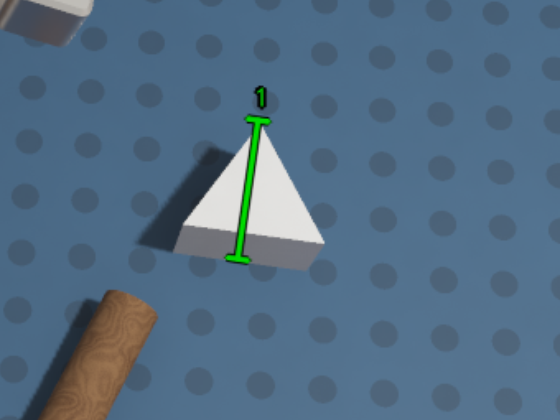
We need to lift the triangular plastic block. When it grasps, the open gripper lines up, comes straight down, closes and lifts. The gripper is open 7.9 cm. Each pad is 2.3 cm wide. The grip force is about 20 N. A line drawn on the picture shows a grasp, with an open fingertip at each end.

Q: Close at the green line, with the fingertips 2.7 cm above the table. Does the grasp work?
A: Yes
